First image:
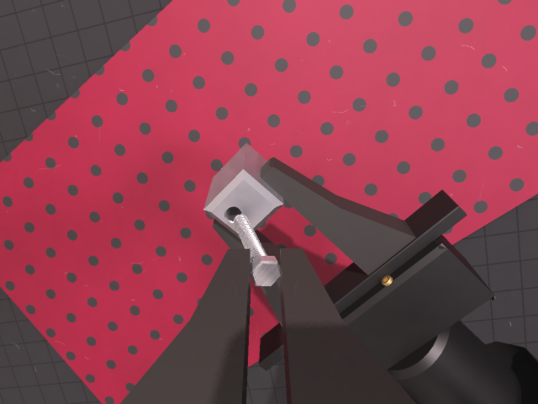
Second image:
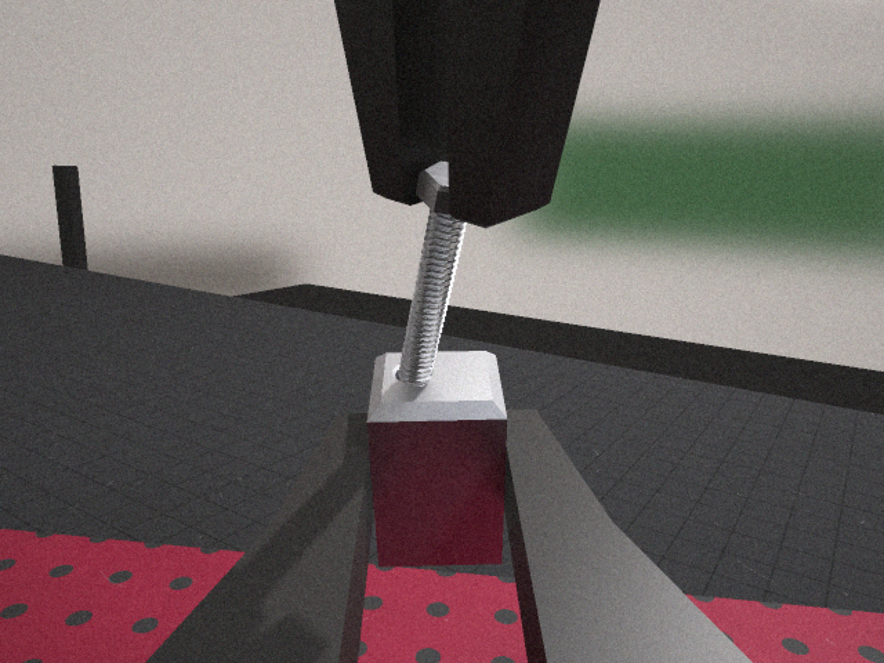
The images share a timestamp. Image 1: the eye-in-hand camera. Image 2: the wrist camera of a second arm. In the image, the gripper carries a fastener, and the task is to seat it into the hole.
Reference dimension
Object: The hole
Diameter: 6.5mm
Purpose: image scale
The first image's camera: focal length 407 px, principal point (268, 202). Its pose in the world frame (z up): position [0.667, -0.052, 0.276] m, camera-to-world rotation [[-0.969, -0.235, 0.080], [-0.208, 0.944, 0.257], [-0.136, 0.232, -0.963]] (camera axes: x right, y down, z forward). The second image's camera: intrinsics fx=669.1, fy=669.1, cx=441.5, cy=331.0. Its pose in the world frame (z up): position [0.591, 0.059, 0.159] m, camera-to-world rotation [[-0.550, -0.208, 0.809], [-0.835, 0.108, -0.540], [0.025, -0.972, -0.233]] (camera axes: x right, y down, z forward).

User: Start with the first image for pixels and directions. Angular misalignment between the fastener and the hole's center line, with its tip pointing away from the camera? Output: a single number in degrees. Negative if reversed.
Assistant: +3
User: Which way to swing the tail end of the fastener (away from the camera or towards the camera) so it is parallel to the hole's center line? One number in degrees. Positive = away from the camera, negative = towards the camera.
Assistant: +3
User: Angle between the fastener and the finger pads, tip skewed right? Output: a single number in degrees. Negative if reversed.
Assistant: -15
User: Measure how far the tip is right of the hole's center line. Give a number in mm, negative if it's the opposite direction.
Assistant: +3.0
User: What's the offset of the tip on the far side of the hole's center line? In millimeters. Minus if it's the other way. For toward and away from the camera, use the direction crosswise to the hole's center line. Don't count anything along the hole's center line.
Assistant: +1.7
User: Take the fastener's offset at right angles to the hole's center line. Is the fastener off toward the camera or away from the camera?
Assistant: away from the camera
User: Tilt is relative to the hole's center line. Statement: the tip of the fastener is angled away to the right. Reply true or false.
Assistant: false
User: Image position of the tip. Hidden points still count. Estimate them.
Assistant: (240, 220)
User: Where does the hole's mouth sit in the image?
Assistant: (233, 214)
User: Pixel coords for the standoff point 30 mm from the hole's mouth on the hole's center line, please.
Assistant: (227, 256)
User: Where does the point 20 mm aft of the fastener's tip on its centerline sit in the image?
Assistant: (252, 245)
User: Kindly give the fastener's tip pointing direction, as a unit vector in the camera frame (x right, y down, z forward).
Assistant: [-0.27, -0.39, 0.88]
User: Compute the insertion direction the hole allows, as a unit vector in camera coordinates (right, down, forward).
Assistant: [-0.01, -0.43, 0.90]
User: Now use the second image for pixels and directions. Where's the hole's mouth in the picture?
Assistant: (412, 371)
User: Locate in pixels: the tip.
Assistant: (414, 376)
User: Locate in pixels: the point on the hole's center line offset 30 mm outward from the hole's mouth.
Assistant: (406, 214)
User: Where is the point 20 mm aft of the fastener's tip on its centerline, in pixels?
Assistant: (433, 284)
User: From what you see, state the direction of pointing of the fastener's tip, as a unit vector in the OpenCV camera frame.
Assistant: [-0.18, 0.78, 0.60]
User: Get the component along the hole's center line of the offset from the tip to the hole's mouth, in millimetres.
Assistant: 1.1
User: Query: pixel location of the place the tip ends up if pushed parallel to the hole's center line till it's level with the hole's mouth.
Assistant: (414, 381)
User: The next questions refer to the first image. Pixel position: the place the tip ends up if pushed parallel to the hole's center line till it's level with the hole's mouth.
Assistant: (240, 219)
